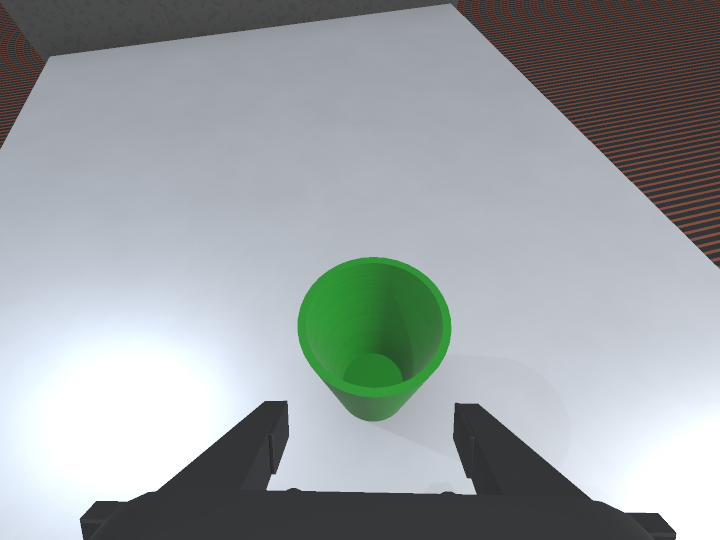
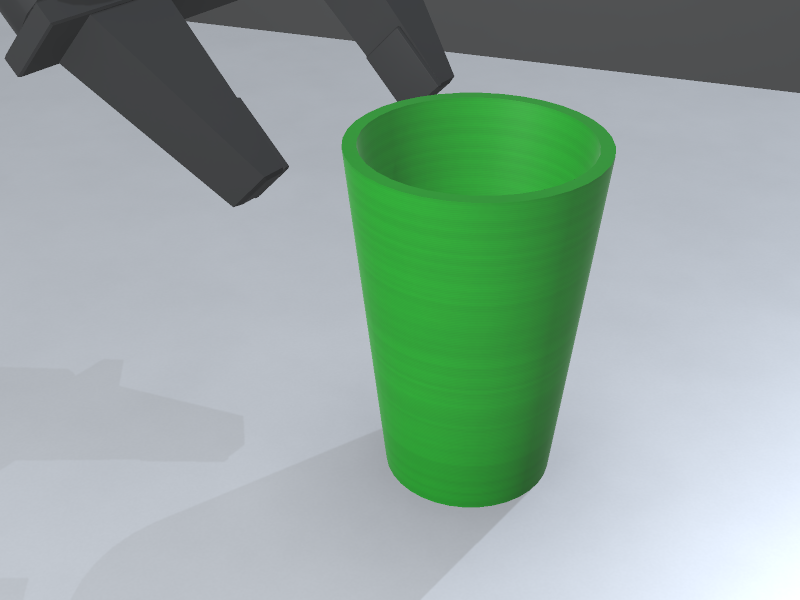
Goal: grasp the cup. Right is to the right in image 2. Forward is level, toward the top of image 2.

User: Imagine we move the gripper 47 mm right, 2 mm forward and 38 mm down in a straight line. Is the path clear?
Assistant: No
